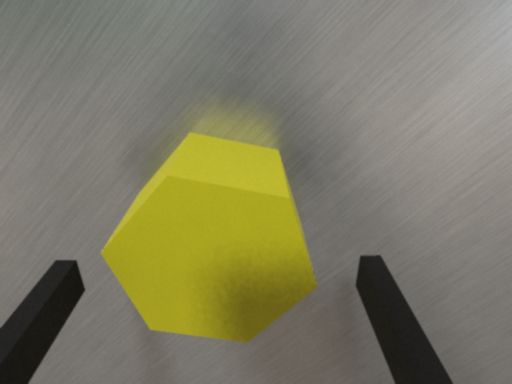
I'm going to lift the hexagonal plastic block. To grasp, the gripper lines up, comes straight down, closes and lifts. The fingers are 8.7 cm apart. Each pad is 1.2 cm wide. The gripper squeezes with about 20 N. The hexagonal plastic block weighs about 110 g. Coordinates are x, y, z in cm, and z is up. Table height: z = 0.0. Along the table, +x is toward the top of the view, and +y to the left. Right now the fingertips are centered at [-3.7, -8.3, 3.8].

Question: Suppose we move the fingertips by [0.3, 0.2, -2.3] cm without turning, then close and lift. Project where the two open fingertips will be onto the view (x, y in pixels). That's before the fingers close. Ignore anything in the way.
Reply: [101, 227] and [334, 224]

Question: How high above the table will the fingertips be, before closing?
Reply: 1.5 cm

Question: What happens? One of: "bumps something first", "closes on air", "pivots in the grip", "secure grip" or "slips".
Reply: secure grip

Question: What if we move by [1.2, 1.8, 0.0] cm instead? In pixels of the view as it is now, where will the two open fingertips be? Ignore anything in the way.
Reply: [13, 242] and [303, 238]

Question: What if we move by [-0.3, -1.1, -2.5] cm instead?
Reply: [141, 236] and [366, 233]

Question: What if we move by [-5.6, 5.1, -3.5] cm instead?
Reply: [32, 318] and [214, 315]

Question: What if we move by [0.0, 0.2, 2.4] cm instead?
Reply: [33, 335] and [375, 328]

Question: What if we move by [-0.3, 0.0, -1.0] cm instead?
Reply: [96, 259] and [347, 256]

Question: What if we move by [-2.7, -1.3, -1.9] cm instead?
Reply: [150, 295] and [366, 292]
